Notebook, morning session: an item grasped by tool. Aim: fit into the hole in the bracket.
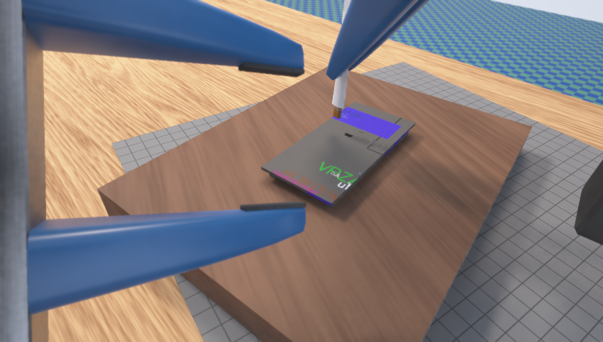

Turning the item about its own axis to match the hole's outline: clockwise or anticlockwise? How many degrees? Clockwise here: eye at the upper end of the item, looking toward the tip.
Hard to tell from this view: somewhere between 4 degrees anticlockwise and 58 degrees anticlockwise. I'd look again from closer, or from another side.
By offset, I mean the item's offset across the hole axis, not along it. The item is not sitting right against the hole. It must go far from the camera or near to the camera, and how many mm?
Near to the camera, by 3 mm.
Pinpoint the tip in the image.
(336, 117)
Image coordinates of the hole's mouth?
(348, 135)
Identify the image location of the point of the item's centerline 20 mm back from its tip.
(341, 80)
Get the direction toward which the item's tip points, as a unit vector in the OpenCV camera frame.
[-0.06, 0.81, 0.58]
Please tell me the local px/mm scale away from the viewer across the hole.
1.0
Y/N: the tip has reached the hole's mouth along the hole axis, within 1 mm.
No
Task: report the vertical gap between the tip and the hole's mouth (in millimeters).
9 mm
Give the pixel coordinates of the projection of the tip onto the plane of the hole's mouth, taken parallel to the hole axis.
(335, 131)
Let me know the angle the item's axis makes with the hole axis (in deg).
3 degrees
